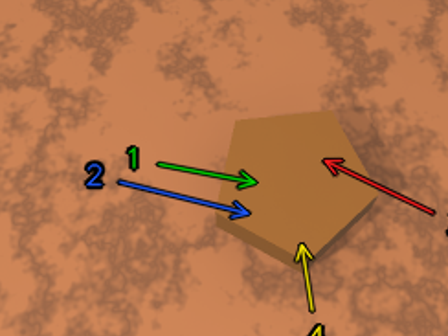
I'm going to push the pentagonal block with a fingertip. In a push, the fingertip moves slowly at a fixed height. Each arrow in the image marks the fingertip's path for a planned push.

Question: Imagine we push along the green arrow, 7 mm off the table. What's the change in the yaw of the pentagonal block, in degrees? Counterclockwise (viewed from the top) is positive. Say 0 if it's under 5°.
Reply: 0

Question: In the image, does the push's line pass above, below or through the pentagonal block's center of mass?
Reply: Through it

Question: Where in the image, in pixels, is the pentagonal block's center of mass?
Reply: [291, 185]

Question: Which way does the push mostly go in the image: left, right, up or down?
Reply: right

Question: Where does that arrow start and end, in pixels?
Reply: From [158, 164] to [254, 182]
